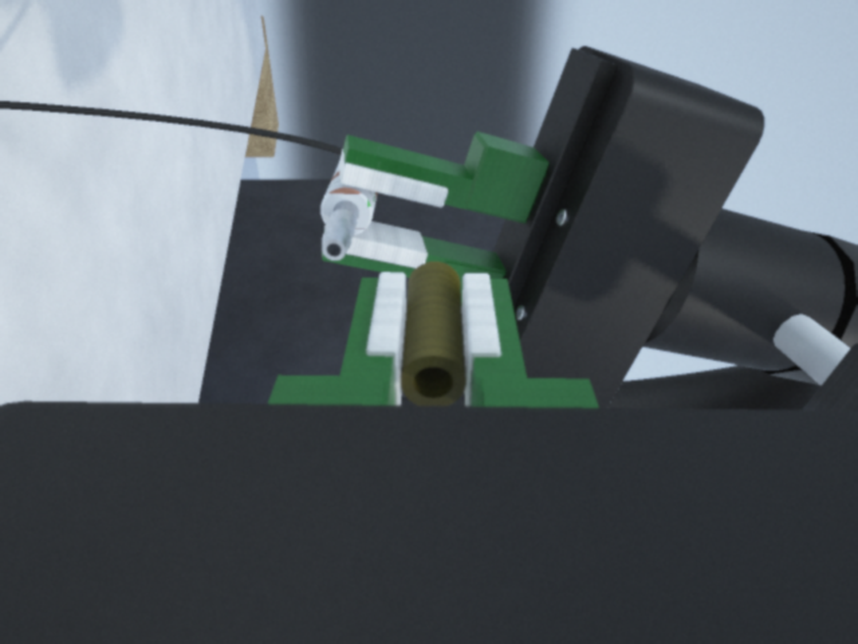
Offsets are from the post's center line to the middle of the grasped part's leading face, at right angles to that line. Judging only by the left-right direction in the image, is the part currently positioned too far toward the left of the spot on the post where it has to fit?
No
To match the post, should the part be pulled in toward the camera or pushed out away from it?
Pulled in
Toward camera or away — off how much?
3 mm away from the camera.
